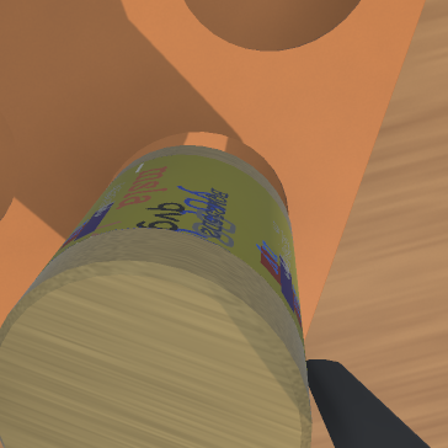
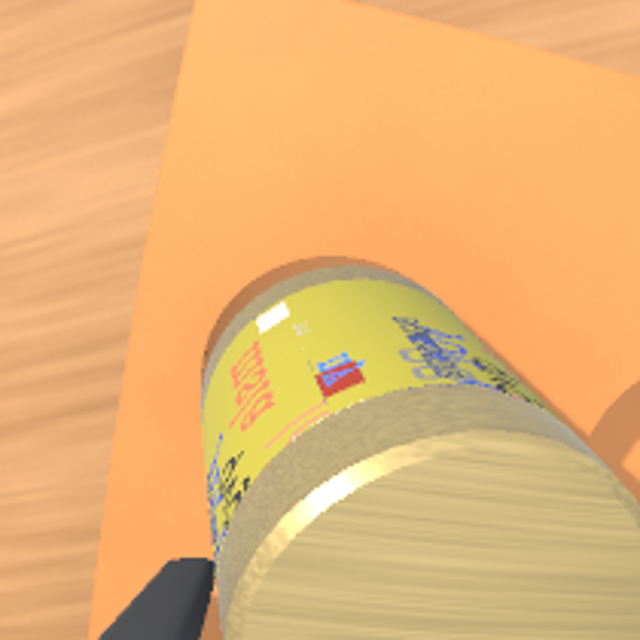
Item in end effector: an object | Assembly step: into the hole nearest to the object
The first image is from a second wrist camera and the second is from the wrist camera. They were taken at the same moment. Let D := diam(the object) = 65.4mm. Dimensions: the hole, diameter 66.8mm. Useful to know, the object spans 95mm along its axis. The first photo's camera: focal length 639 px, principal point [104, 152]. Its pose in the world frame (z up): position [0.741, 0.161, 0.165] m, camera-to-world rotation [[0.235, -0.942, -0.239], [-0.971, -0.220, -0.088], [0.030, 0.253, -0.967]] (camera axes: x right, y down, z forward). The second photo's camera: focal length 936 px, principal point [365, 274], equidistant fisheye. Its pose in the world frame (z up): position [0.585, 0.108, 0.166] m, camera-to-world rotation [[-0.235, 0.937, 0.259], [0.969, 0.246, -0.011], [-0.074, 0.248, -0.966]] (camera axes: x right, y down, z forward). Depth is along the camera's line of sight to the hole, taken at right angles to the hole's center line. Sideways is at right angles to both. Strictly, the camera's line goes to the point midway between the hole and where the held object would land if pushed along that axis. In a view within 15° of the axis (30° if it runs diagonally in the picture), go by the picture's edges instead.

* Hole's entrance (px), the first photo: [193, 225]
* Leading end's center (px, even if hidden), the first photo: [191, 238]
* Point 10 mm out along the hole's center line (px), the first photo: [198, 235]
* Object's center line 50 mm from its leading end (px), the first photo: [170, 309]
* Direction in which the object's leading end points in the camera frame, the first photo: [0.24, -0.25, 0.94]
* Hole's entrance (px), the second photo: [335, 390]
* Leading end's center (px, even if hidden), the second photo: [341, 400]
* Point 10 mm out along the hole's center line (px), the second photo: [331, 406]
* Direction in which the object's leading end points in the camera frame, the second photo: [-0.20, -0.24, 0.95]
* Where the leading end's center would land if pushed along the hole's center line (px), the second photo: [345, 386]
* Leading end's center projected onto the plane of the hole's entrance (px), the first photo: [187, 228]

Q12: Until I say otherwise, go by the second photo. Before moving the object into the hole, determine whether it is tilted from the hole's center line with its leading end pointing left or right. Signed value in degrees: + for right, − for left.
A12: -15

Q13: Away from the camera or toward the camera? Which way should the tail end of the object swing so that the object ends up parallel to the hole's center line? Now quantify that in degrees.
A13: Away, 4 degrees

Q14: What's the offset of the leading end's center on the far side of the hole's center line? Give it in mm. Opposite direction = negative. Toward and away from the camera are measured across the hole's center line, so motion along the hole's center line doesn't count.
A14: -1.7

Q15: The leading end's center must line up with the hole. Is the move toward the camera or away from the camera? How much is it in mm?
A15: Away, 1.7 mm
